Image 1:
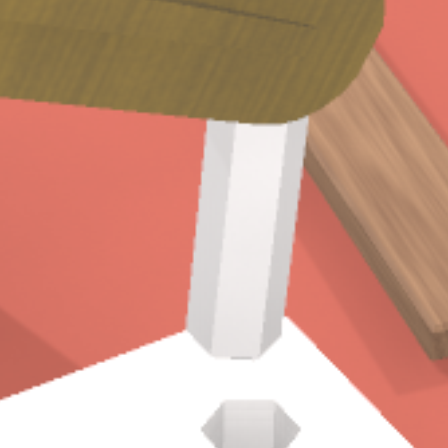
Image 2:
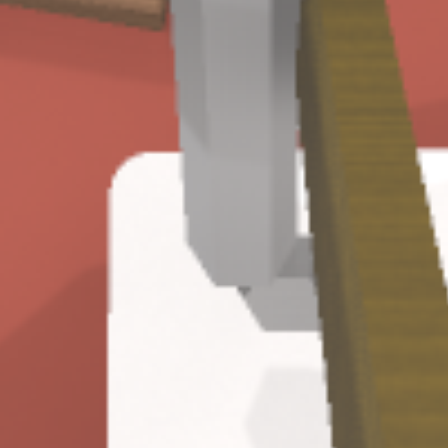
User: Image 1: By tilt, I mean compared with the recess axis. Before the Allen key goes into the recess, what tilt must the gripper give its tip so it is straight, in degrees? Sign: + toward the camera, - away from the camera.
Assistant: -5°
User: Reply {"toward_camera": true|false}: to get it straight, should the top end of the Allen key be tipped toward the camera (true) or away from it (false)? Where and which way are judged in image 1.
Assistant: {"toward_camera": true}
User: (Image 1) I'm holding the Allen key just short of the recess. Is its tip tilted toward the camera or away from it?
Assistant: Toward the camera.
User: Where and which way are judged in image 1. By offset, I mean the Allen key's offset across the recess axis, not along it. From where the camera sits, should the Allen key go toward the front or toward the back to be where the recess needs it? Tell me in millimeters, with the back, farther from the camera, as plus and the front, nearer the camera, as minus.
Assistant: -4.3 mm
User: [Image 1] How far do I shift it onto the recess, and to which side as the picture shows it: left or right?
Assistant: 2.1 mm to the right
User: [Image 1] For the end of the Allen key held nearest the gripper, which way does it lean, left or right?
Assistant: right
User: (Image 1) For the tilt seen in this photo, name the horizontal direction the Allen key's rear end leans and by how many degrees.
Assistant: Right, 4°
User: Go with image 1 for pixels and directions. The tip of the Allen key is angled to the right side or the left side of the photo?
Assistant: It is angled to the left side.
